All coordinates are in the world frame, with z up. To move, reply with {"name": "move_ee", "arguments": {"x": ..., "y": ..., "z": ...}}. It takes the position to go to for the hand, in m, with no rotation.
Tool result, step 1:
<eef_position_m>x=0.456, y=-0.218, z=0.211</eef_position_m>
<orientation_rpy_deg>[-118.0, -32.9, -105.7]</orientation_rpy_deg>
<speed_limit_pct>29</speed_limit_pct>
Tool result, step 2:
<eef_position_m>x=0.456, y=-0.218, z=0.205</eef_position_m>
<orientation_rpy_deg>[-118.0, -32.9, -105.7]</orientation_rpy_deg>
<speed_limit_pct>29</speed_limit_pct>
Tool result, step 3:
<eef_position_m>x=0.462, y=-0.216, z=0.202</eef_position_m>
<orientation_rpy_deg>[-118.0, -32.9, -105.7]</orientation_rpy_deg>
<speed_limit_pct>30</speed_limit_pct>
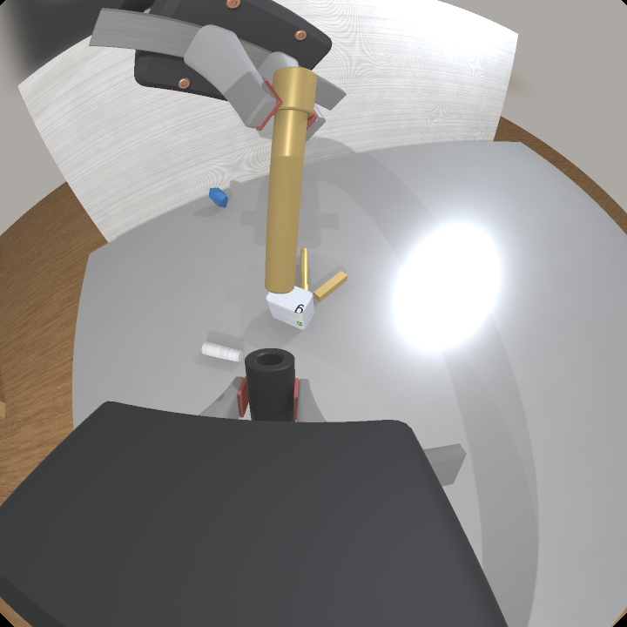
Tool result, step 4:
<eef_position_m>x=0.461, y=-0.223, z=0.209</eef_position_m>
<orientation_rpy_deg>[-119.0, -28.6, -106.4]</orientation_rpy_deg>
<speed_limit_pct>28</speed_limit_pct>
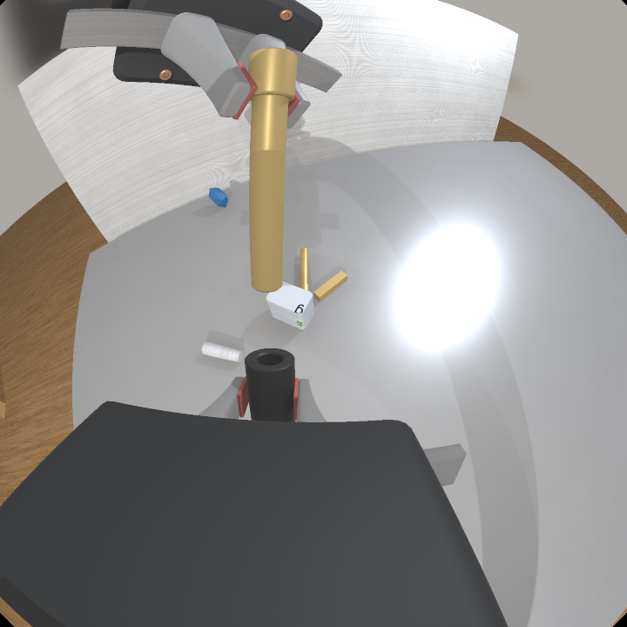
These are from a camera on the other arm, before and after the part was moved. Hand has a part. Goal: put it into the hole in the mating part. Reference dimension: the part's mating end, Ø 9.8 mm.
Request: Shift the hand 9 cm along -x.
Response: {"name": "move_ee", "arguments": {"x": 0.371, "y": -0.223, "z": 0.209}}
